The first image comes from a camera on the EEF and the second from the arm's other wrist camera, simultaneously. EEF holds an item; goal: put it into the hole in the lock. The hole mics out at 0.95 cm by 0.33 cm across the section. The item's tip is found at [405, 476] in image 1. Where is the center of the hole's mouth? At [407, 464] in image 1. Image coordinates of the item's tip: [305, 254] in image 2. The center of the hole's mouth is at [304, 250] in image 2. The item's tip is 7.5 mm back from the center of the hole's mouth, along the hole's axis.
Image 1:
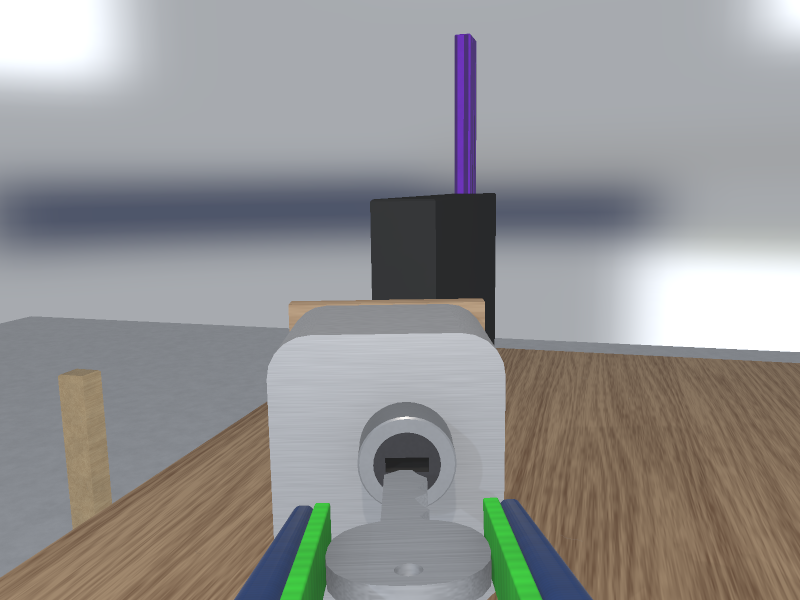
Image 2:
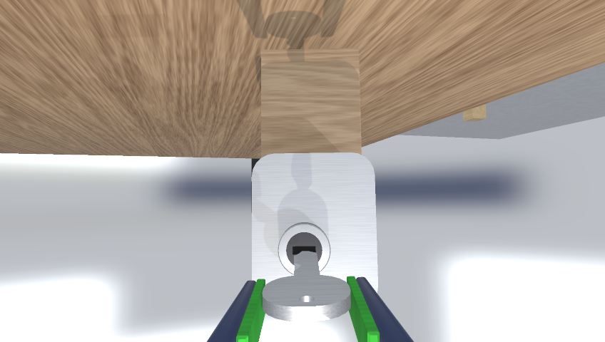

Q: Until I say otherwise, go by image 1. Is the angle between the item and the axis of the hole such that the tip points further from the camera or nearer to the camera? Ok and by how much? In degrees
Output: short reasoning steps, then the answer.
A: If it were straight, the item would be seen about 24° from end-on
It's seen about 17° from end-on
Its back end leans 24 - 17 = 7° nearer to the camera, so its tip points further from the camera
Answer: further, 7°
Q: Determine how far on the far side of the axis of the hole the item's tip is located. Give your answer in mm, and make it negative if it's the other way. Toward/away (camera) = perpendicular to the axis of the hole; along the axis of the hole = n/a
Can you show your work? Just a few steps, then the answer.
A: Tip at [405, 476], hole at [407, 464]
Gap along the axis ≈ 7.5 mm
Pushed straight in, it lands at [405, 462]
Its miss has a component of 3.0 px nearer to the camera
Scale that way ≈ 4.35 px/mm
Offset = 3.0 / 4.35 = 0.7 mm
Answer: -0.7
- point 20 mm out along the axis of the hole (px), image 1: [409, 507]
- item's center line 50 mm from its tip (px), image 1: [409, 585]
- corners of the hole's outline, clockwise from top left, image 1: [385, 458], [428, 457], [428, 471], [385, 472]
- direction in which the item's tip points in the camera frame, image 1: [0.00, -0.04, 1.00]
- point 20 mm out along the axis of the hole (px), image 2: [303, 257]
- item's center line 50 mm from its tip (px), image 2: [306, 307]
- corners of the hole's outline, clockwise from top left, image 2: [292, 246], [315, 246], [315, 254], [292, 254]
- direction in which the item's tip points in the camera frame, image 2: [0.00, -0.04, 1.00]
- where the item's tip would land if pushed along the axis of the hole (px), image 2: [305, 252]
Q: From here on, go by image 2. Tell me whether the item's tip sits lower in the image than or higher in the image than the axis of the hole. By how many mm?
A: lower, 0.7 mm
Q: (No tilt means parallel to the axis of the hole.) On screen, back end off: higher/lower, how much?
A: Lower, 7°
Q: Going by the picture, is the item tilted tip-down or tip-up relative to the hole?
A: tip-up
